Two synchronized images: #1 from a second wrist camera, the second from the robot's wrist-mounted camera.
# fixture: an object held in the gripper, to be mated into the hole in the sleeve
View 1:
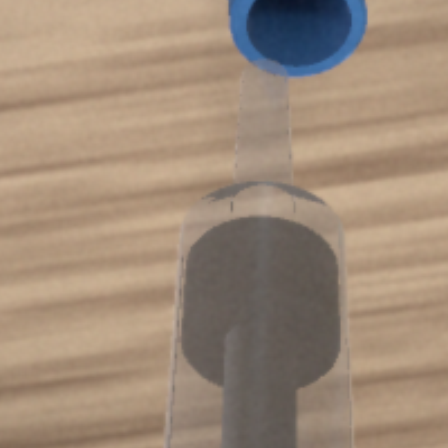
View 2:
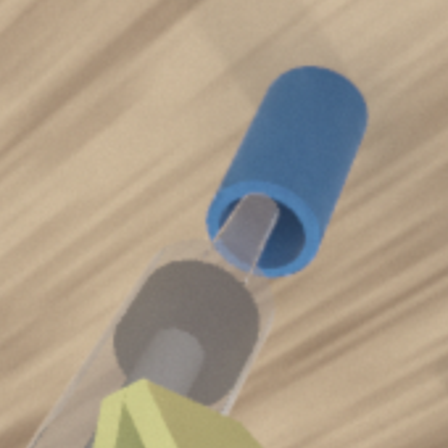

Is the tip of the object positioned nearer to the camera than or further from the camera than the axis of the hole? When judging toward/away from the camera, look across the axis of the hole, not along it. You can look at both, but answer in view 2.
Nearer
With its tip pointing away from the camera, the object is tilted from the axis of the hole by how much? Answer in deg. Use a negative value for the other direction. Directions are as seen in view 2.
7
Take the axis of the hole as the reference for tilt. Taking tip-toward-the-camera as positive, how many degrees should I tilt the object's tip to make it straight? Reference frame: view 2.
7 degrees
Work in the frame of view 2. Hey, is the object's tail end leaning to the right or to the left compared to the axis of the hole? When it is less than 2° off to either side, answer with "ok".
Left
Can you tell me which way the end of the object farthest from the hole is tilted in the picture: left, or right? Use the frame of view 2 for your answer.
Left
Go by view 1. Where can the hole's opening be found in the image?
(299, 23)
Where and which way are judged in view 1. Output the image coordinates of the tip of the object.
(264, 76)
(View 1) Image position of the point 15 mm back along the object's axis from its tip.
(262, 222)
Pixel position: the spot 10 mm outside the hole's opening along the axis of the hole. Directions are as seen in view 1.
(310, 100)
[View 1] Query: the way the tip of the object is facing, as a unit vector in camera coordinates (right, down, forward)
[0.03, -0.54, 0.84]
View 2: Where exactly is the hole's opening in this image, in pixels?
(261, 232)
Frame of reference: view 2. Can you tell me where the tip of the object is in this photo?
(258, 210)
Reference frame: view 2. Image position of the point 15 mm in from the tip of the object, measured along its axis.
(212, 290)
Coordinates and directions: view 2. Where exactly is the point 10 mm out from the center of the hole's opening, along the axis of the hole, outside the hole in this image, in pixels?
(232, 296)
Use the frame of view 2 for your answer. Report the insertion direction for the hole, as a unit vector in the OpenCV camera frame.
[0.37, -0.60, 0.71]
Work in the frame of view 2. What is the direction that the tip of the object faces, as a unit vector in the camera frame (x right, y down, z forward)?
[0.38, -0.50, 0.78]
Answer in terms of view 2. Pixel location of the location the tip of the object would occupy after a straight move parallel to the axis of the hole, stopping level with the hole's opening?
(265, 195)
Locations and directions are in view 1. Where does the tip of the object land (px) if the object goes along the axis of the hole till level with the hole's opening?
(262, 57)
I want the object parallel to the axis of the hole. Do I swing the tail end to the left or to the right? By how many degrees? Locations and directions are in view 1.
5° right
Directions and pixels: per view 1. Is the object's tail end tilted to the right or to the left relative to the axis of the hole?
Left
